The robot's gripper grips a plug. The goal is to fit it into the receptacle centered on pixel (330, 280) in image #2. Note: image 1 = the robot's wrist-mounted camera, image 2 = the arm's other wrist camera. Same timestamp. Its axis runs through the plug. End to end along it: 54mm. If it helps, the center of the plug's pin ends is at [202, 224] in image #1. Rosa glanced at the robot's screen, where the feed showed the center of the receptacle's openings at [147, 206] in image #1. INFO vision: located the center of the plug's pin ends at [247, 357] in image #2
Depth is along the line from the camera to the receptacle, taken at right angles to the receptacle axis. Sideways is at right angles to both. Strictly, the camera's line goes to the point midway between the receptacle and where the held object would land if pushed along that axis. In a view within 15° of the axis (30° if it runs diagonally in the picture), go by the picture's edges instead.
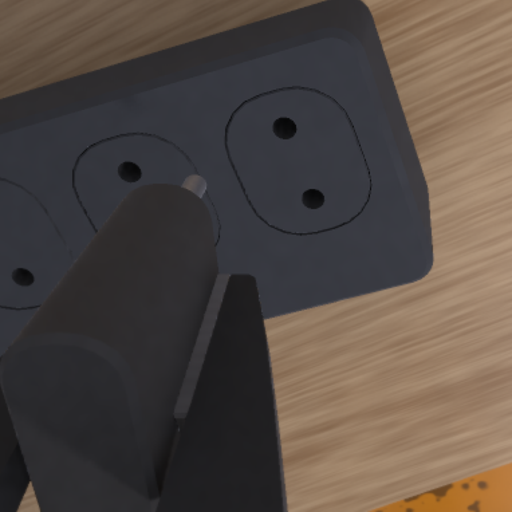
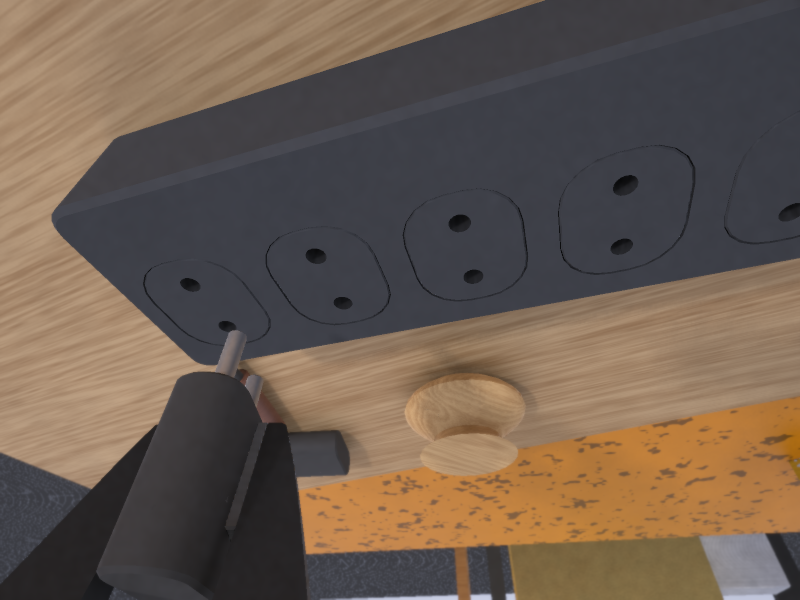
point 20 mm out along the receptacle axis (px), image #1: [110, 255]

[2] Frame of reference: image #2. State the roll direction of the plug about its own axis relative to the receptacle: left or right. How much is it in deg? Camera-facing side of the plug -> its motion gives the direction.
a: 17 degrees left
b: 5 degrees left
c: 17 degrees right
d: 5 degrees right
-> c

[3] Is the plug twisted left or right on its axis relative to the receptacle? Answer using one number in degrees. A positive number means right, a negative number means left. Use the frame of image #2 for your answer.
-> 17

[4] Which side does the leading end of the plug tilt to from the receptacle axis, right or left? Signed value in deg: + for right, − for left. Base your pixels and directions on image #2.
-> 2

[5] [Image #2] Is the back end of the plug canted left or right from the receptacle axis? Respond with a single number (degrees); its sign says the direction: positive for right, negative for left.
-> -2

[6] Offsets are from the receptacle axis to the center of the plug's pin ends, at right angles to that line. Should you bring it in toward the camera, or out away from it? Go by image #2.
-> In toward the camera

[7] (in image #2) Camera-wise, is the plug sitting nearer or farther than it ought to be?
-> farther
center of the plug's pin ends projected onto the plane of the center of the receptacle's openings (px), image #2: [263, 299]

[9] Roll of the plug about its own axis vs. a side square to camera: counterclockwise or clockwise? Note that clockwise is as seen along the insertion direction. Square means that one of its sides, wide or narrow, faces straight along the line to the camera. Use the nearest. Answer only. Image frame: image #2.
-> counterclockwise

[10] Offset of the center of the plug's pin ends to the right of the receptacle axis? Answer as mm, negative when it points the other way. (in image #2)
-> -16.8
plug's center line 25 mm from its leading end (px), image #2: [219, 449]
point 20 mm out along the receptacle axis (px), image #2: [321, 338]
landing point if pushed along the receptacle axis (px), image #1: [228, 177]

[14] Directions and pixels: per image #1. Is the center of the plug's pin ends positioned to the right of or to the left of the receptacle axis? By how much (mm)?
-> right, 11.9 mm

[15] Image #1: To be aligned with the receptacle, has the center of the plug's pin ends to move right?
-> no
